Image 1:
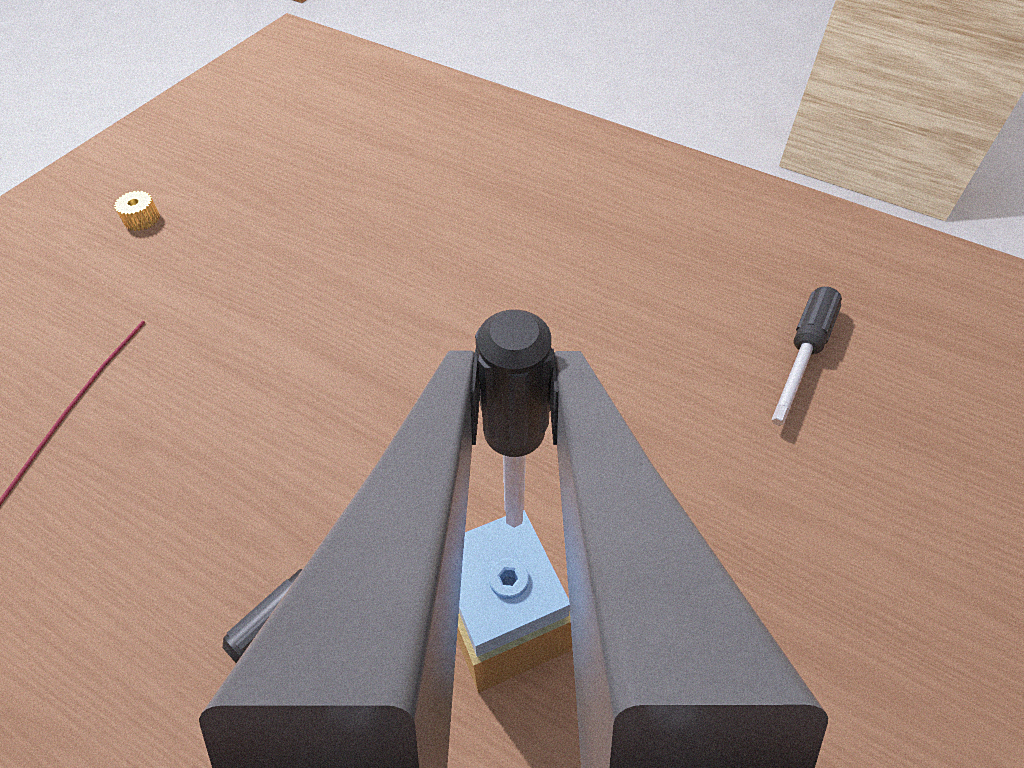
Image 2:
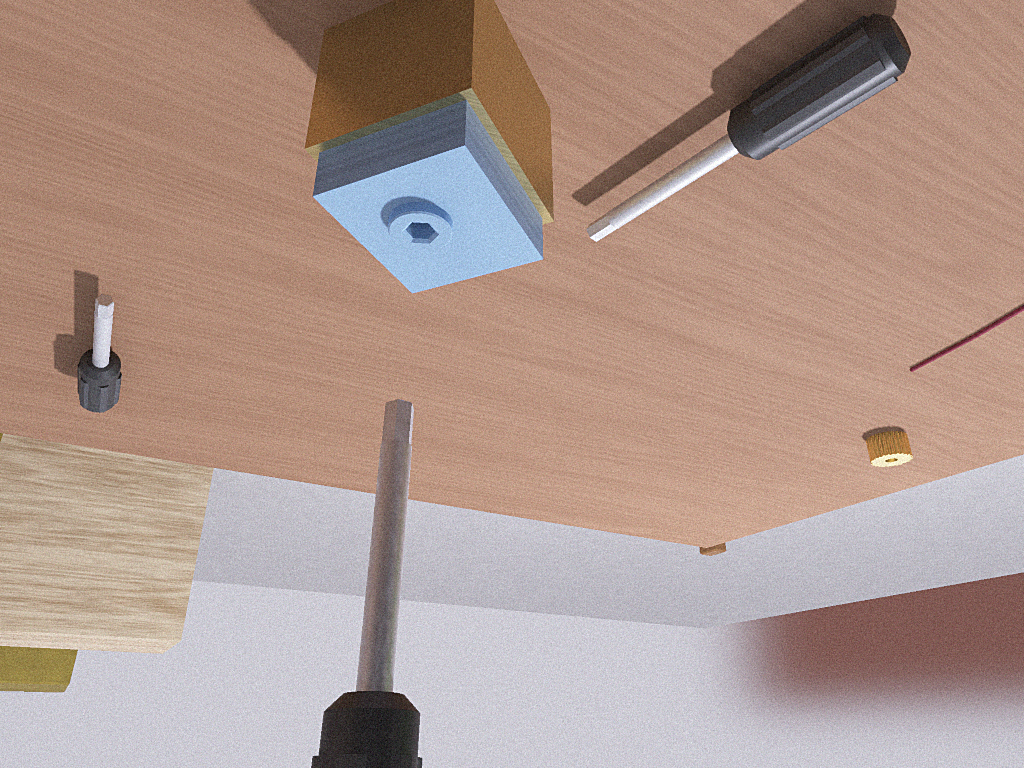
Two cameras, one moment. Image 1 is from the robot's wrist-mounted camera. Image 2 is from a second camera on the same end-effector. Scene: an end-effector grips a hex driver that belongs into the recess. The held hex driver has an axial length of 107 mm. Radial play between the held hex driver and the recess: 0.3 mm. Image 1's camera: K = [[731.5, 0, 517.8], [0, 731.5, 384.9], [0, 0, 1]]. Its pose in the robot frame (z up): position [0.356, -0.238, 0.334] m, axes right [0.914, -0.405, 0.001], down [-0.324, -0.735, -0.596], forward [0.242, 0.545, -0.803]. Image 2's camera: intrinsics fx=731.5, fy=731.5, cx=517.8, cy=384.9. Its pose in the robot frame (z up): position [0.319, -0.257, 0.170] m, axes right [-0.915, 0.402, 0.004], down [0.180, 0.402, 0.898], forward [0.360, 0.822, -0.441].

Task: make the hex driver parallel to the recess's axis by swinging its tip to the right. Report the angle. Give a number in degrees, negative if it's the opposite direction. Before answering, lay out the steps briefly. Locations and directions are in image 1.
Tip at (514, 519)
50 mm back along its center line: (514, 450)
If it were straight, that would be at (513, 442)
The difference has a component of 0.4 px to the right
At about 3.44 px/mm, that's 0.4 / 3.44 = 0.1 mm
Its rear end leans asin(0.1 / 50) = 0° that way
So: 0

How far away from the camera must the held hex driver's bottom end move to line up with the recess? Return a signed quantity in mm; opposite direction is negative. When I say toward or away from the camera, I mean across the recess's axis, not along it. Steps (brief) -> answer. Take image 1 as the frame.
Image 1: tip at (514, 519), recess at (508, 576)
Image 2: tip at (399, 404), recess at (420, 233)
Let g be the gap along the axis, d the offset away from image 1's camera, and s the offset to the right in image 1
s ≈ 2.4 mm
In image 1 it looks 19.2 mm out along the axis: 0.37 g + 0.93 d - 0.01 s = 19.2
In image 2 it looks 37.4 mm out along the axis: 0.79 g + 0.6 d + 0.11 s = 37.4
Solving: g = 44.9 mm, d = 2.8 mm
So: -2.8

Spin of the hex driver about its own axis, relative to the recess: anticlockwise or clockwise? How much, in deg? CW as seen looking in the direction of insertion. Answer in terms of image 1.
clockwise, 24 degrees

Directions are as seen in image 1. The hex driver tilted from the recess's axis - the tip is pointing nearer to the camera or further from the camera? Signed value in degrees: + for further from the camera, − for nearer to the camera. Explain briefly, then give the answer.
If it were straight, the hex driver would be seen about 26° from end-on
It's seen about 23° from end-on
Its rear end leans 26 - 23 = 3° nearer to the camera, so its tip points further from the camera
So: 3

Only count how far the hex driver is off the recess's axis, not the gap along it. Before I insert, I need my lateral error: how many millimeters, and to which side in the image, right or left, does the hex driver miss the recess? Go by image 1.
2.4 mm, right

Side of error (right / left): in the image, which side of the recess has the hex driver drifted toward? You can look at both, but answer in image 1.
Right
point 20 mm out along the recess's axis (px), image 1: (508, 556)
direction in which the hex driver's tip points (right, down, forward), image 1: [0.00, 0.55, 0.83]
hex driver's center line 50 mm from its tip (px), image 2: (378, 642)
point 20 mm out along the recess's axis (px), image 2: (415, 302)
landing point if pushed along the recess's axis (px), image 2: (412, 240)
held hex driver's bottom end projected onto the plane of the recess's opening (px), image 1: (514, 570)

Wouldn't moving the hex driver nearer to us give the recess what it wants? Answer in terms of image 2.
Yes

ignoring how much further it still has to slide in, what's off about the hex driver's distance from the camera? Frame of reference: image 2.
it's too far
